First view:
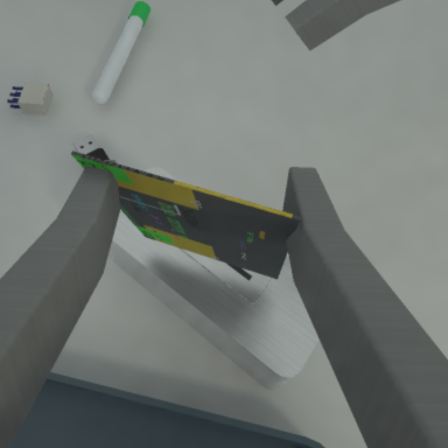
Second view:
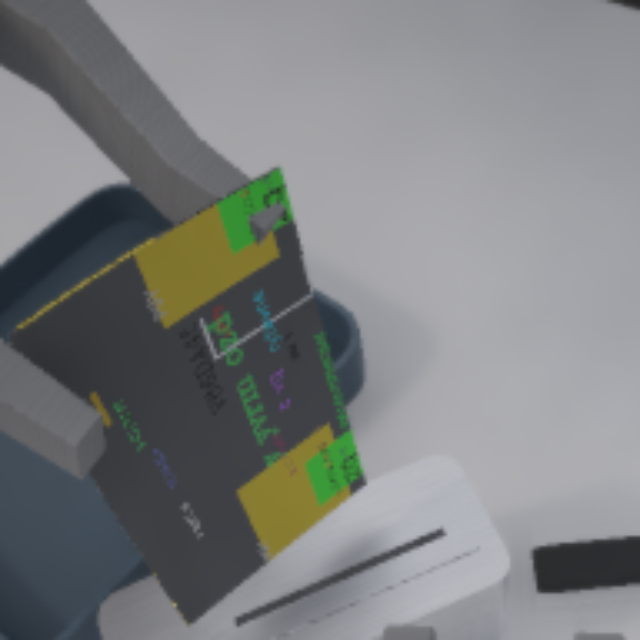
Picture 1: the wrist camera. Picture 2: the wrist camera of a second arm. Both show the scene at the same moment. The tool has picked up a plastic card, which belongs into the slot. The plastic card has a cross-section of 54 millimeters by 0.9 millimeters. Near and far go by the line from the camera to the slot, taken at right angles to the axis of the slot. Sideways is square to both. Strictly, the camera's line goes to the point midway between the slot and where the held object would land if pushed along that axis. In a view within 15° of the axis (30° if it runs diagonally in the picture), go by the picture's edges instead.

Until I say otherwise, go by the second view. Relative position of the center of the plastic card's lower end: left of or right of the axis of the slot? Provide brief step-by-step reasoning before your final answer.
Tip at (278, 552), slot at (340, 576)
Gap along the axis ≈ 11.3 mm
Pushed straight in, it lands at (288, 573)
Its miss has a component of 47.4 px left
Scale that way ≈ 4.12 px/mm
Offset = 47.4 / 4.12 = 11.5 mm
So: Left
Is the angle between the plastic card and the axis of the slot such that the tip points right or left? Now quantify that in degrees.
Right, 1°
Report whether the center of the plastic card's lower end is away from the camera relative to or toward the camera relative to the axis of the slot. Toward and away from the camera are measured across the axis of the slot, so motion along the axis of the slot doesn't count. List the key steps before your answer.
The second view: tip at (278, 552), slot at (340, 576)
The first view: tip at (209, 256), slot at (196, 238)
Let g be the gap along the axis, d the offset away from the second view's camera, and s the offset to the right in the second view
s ≈ -11.5 mm
In the second view it looks 9.8 mm out along the axis: 0.44 g + 0.89 d + 0.05 s = 9.8
In the first view it looks -7.0 mm out along the axis: 0.37 g - 0.72 d + 0.59 s = -7.0
Solving: g = 11.3 mm, d = 6.1 mm
So: Away
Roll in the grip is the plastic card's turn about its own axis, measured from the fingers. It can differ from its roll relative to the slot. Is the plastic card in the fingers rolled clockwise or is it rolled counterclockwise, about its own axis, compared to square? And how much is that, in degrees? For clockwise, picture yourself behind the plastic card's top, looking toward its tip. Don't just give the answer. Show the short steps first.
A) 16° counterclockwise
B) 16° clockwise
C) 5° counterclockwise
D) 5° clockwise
Across its tip, its midline runs from (192, 622) to (361, 487)
Square in the fingers, that would run from (212, 638) to (339, 475)
So it's rolled about 16° clockwise
So: B
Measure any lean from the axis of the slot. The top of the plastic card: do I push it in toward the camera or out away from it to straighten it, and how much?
In toward the camera, 11 degrees
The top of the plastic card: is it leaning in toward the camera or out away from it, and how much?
Out away from the camera, 11 degrees
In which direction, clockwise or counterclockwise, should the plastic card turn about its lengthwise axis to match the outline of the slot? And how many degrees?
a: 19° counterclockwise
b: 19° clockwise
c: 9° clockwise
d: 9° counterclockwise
b
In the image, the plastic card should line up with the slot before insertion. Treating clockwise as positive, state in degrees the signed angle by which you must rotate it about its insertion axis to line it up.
+19°
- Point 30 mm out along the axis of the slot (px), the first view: (196, 207)
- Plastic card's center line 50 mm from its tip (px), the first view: (196, 224)
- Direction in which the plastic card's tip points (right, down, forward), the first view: [0.09, 0.42, 0.90]
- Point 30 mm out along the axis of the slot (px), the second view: (320, 516)
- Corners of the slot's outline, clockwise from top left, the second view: (233, 618), (442, 527), (446, 535), (236, 626)
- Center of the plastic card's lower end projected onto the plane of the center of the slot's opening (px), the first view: (208, 266)
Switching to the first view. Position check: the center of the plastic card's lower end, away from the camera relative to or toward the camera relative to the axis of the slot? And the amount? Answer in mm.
Toward, 11.7 mm
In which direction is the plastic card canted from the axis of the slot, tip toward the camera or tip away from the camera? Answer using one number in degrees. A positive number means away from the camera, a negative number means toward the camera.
9
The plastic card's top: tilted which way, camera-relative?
Toward the camera.
